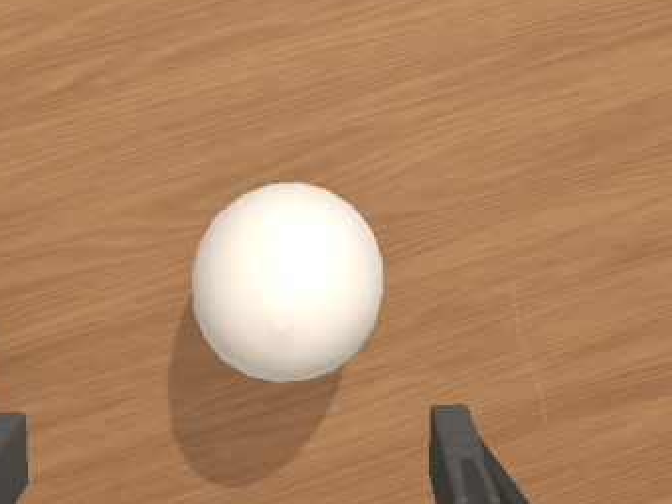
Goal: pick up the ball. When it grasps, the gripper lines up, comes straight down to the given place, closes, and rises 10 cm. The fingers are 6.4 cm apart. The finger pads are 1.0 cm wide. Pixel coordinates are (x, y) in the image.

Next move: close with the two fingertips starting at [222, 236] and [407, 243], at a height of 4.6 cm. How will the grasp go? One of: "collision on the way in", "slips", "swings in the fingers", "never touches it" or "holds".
collision on the way in
